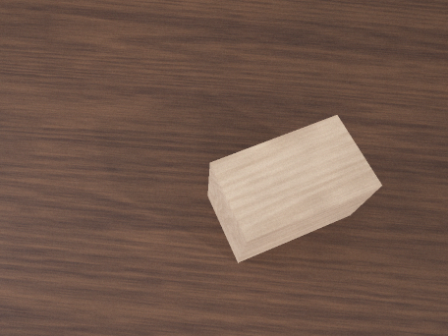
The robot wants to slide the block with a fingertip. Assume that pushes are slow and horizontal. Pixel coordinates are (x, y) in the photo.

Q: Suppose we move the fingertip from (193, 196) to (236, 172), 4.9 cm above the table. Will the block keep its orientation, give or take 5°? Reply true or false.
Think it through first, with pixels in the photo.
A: In the photo, it goes mostly right.
The center of mass is at (285, 191). Projected to the push's height, it's at (291, 181).
The push's line passes above the center of mass.
Pushing right, above the center of mass, turns it clockwise.
Answer: false
